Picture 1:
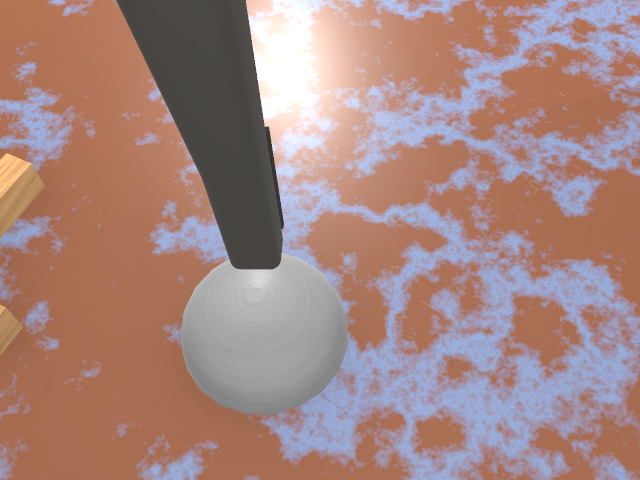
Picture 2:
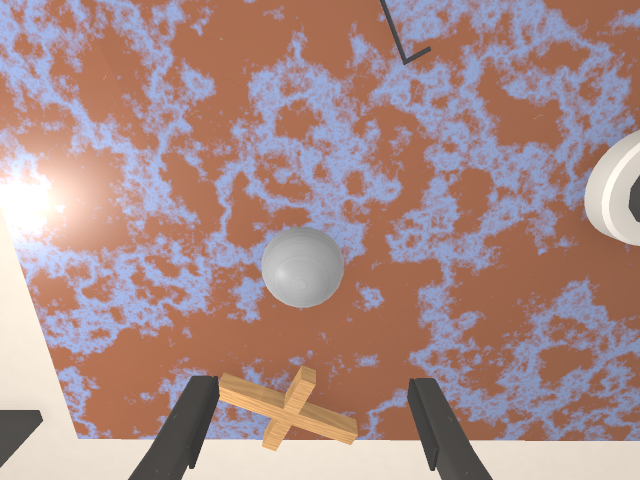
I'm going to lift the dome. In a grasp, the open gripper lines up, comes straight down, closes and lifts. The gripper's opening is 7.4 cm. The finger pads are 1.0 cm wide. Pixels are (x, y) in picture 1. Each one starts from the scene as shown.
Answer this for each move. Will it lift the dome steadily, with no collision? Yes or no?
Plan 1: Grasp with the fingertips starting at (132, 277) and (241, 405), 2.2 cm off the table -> No
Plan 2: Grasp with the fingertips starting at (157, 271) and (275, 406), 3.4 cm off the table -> No
